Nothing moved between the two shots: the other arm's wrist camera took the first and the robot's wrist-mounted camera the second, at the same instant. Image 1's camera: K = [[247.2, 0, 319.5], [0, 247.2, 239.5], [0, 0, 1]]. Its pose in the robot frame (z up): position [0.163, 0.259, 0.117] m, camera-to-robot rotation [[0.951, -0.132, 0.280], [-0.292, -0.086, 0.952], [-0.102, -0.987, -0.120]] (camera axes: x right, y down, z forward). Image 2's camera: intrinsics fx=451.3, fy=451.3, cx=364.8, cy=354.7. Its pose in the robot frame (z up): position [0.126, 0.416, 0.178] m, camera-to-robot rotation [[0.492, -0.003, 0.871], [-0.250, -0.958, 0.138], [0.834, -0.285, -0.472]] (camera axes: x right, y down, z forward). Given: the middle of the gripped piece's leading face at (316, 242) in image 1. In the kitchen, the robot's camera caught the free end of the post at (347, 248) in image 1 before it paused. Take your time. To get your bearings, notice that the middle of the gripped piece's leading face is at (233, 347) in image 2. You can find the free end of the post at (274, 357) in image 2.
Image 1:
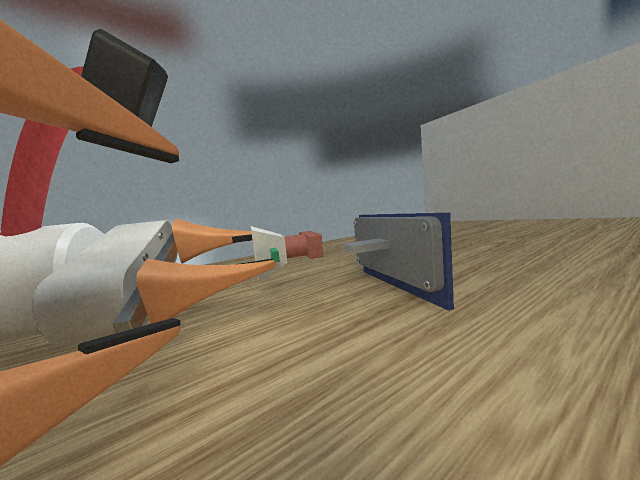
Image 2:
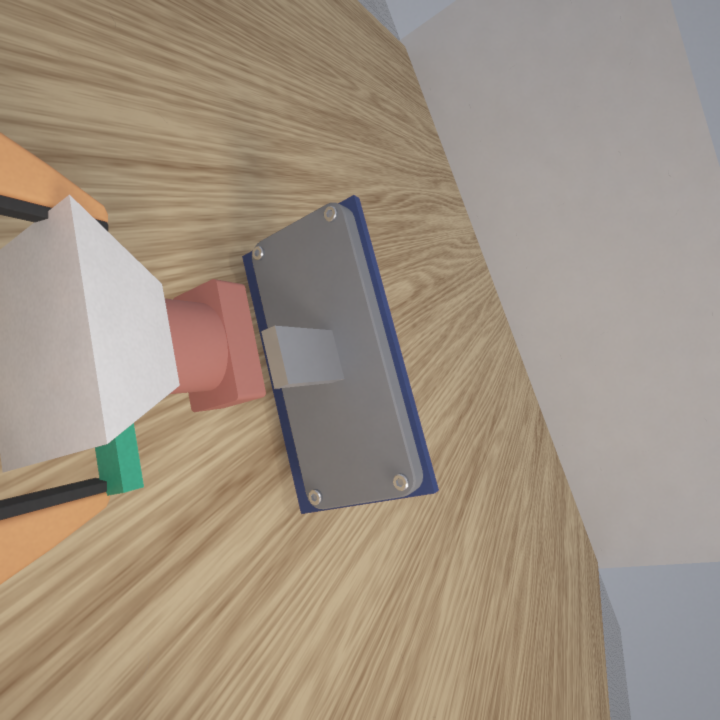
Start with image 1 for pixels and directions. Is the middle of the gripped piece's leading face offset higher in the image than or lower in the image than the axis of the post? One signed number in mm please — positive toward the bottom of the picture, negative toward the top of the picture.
-8

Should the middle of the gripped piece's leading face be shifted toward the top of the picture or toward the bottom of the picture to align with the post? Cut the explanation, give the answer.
Down

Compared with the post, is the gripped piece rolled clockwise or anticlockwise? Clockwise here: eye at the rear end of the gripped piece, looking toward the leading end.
Clockwise

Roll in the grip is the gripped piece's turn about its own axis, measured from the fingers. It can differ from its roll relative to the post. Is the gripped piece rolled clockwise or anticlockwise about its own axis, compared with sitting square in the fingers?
Anticlockwise

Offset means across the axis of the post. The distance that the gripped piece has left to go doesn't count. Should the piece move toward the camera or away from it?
away

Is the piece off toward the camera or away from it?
toward

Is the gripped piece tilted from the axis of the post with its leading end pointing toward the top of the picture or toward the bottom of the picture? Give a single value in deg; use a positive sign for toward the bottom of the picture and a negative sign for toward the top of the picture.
0
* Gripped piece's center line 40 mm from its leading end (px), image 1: (264, 250)
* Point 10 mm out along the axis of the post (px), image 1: (336, 250)
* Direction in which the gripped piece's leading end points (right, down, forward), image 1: [0.95, -0.13, 0.28]
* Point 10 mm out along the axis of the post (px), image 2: (252, 357)
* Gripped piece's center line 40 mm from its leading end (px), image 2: (77, 344)
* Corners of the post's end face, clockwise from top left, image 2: (261, 331), (274, 325), (288, 384), (274, 388)
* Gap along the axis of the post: 25 mm
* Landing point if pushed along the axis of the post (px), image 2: (292, 348)
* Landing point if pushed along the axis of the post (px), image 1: (346, 238)

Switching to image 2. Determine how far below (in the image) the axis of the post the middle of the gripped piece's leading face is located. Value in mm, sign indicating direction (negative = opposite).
-3
